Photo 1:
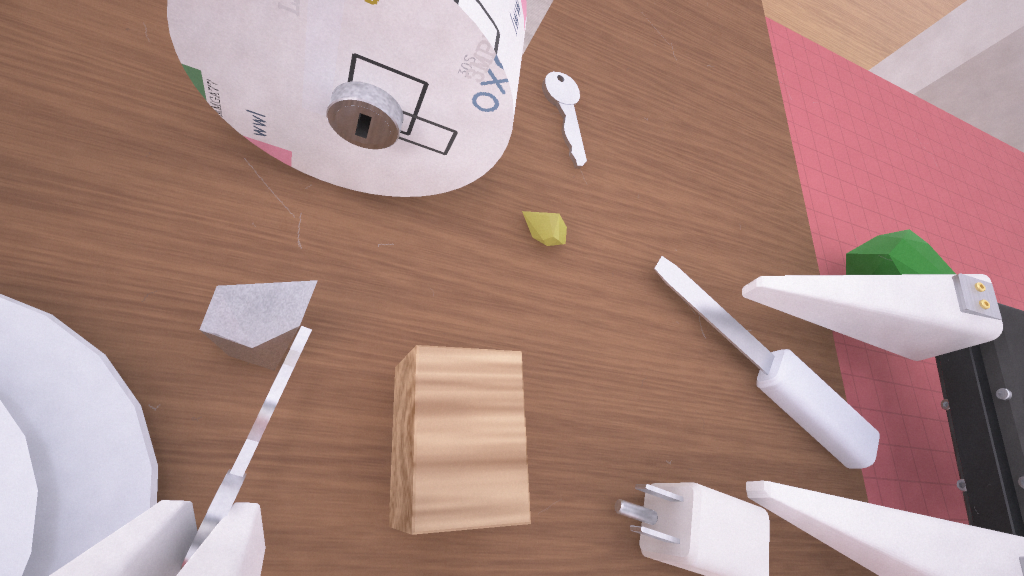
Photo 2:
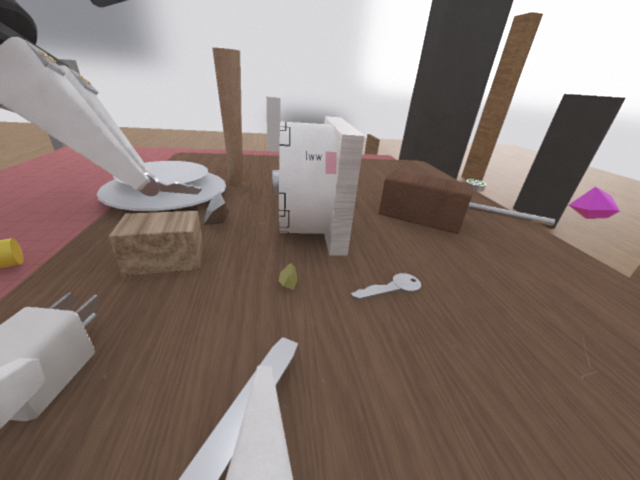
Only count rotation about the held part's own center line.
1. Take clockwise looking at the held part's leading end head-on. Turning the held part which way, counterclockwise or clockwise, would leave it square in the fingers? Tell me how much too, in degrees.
clockwise, 24 deg
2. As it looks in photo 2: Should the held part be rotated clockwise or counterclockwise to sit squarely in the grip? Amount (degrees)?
clockwise, 24 deg
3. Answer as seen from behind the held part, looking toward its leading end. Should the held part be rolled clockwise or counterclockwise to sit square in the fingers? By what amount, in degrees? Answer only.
counterclockwise, 24 deg
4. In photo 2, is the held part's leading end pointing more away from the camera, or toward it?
toward
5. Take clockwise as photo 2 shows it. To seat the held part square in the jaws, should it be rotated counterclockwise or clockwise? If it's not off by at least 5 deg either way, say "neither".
clockwise
